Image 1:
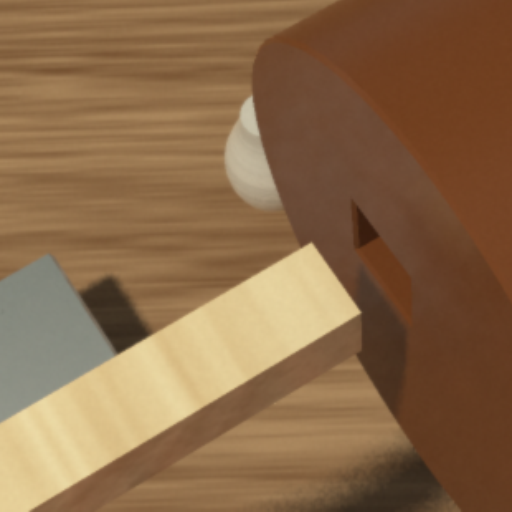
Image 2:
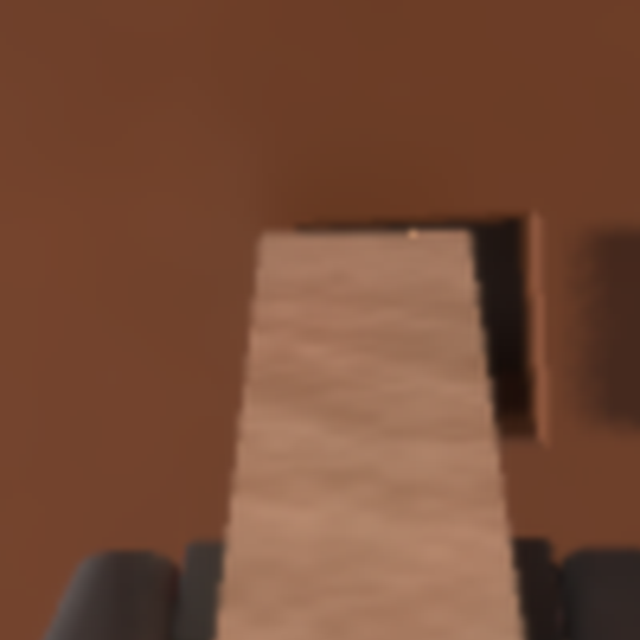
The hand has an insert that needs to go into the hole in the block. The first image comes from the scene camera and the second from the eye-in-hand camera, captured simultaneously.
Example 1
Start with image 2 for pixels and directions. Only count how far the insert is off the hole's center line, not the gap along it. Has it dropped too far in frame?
No
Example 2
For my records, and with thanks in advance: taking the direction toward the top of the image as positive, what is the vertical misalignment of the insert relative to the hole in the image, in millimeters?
+2.2 mm
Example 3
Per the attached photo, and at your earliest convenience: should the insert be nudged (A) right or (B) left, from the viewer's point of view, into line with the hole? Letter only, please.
A
